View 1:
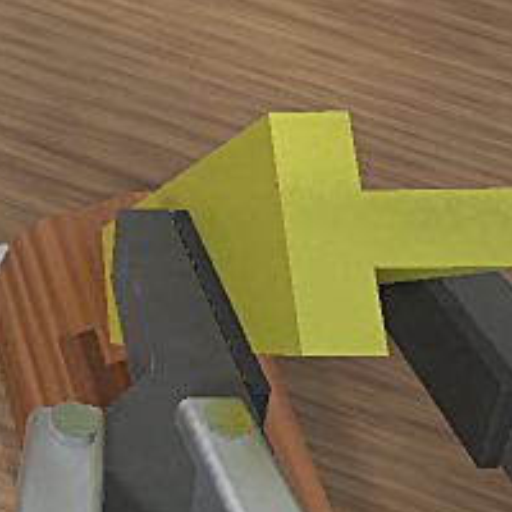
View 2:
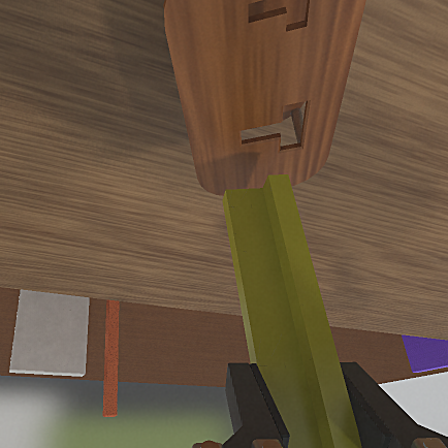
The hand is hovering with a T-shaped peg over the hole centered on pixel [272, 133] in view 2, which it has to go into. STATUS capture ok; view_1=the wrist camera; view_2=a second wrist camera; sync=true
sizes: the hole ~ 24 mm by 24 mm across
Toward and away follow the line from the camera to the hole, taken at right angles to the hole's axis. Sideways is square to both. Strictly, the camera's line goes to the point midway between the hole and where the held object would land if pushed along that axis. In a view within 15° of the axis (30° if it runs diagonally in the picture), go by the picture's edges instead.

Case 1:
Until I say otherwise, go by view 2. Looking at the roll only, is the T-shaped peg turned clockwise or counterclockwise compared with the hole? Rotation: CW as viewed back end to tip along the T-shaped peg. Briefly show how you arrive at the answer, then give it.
Across its tip, its midline runs from (223, 195) to (278, 192)
Matched to the hole, that would run from (223, 199) to (280, 188)
So it's rolled about 15° clockwise
So: clockwise
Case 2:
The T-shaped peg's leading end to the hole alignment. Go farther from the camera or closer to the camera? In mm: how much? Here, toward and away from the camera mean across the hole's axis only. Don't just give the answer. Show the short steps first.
View 2: tip at (251, 193), hole at (272, 133)
View 1: tip at (161, 284), hole at (128, 378)
Let g be the gap along the axis, d the offset away from view 2's camera, and s the offset to the right in view 2
s ≈ -12.1 mm
In view 2 it looks 21.5 mm out along the axis: 0.74 g + 0.67 d + 0.03 s = 21.5
In view 1 it looks -19.7 mm across the axis (down is positive): -0.87 d + 0.5 s = -19.7
Solving: g = 15.3 mm, d = 15.7 mm
So: closer, 15.7 mm
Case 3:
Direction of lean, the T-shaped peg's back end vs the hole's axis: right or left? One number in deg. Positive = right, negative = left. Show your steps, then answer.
Tip at (251, 193)
50 mm back along its center line: (274, 303)
If it were straight, that would be at (268, 304)
The difference has a component of 6.7 px right
At about 2.83 px/mm, that's 6.7 / 2.83 = 2.4 mm
Its back end leans asin(2.4 / 50) = 3° that way, so its tip points left
So: 3
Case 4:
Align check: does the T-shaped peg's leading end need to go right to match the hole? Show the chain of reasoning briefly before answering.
Tip at (251, 193), hole at (272, 133)
Gap along the axis ≈ 15.2 mm
Pushed straight in, it lands at (247, 165)
Its miss has a component of 30.6 px left
Scale that way ≈ 2.54 px/mm
Offset = 30.6 / 2.54 = 12.0 mm
So: yes
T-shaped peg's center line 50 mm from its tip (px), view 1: (224, 270)
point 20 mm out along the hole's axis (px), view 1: (150, 381)
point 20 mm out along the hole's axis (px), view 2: (280, 173)
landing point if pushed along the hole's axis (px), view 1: (144, 288)
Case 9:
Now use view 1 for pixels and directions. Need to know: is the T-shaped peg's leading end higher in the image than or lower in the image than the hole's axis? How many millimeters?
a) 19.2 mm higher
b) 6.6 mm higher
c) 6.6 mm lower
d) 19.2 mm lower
a
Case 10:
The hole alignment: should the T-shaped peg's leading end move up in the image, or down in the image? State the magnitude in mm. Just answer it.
down, 19.2 mm
